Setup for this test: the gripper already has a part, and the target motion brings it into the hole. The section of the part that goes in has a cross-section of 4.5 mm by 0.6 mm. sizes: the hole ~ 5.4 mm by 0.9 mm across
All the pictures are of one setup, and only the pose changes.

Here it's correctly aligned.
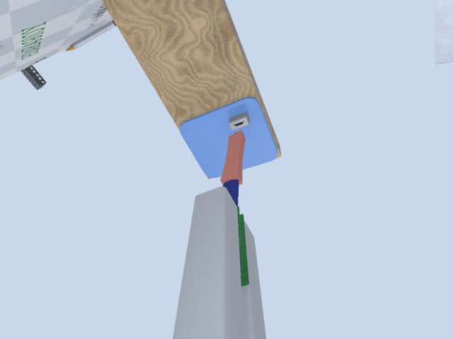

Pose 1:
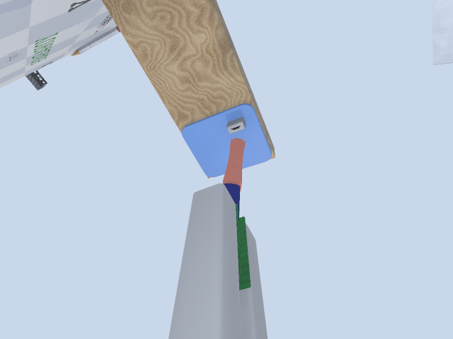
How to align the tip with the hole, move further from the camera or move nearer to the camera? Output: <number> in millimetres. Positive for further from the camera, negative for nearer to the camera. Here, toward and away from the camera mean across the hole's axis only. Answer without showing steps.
4.2
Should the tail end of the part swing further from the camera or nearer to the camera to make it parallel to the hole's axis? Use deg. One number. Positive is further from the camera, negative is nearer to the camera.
3
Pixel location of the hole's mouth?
[235, 128]
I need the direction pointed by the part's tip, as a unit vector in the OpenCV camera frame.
[0.10, -0.53, 0.84]
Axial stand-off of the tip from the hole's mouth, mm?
19.6 mm

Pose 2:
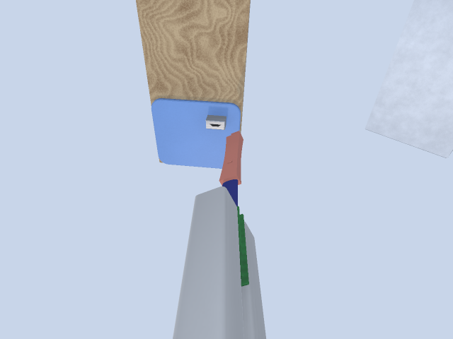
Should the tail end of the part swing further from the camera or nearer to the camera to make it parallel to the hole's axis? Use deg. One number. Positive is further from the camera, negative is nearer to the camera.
1
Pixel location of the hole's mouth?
[215, 125]
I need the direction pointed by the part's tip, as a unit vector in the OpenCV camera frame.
[0.08, -0.58, 0.81]
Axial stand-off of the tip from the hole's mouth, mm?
5.6 mm

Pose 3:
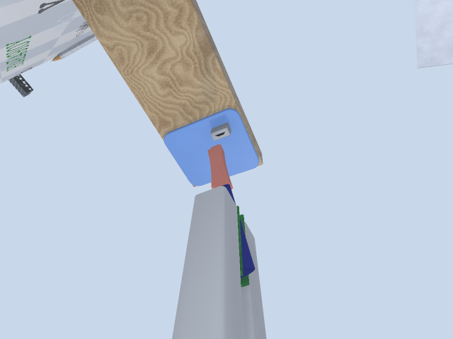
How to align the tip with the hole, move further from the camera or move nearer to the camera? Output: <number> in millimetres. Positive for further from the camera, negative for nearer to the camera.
-1.2
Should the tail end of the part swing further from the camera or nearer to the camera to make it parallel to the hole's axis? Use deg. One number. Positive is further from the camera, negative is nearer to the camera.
8
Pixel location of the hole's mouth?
[220, 134]
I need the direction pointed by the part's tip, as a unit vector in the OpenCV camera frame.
[-0.11, -0.47, 0.88]
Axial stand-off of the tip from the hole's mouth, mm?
11.3 mm

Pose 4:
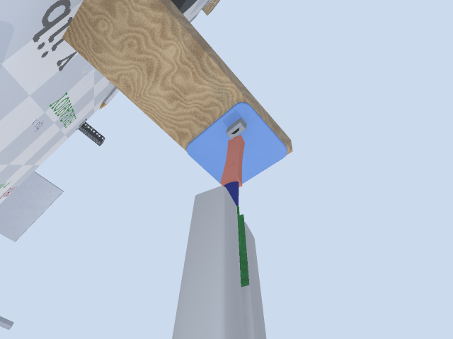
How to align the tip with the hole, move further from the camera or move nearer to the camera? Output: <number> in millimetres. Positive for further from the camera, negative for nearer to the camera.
0.8
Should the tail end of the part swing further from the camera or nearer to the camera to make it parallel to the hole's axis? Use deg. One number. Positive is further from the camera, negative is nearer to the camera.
2
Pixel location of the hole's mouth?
[235, 131]
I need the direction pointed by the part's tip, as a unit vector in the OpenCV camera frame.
[0.09, -0.55, 0.83]
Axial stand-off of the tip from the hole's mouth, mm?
6.4 mm

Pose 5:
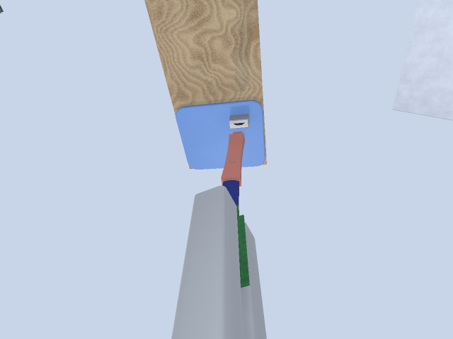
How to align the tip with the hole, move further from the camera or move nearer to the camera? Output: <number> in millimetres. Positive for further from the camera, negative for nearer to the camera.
0.0
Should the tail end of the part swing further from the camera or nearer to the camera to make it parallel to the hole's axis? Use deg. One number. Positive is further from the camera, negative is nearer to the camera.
0
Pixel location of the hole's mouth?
[239, 124]
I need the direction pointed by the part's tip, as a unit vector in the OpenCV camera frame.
[0.10, -0.58, 0.81]
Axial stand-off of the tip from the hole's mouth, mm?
8.9 mm

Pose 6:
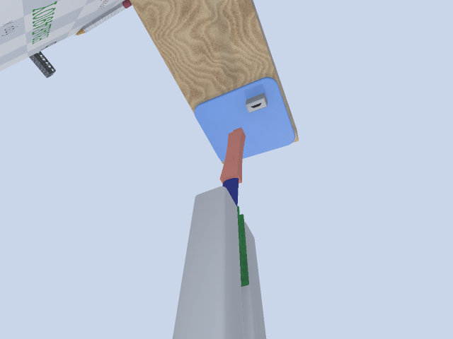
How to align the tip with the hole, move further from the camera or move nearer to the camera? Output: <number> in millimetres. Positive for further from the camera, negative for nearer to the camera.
-8.3
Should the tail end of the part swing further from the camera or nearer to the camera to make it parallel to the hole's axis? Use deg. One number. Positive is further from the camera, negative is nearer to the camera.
1
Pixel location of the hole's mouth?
[256, 105]
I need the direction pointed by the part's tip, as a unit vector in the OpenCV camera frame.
[0.10, -0.60, 0.79]
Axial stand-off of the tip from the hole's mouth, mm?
10.9 mm

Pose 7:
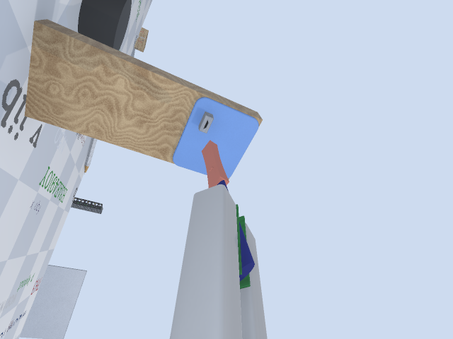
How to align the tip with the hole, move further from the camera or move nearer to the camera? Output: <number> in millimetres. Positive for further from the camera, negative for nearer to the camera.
-1.4
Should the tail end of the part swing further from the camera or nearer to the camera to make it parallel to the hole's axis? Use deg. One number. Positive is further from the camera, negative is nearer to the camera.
3
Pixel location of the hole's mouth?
[206, 124]
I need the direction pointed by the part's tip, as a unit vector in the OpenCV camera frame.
[-0.16, -0.49, 0.86]
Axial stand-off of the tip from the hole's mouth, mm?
19.8 mm
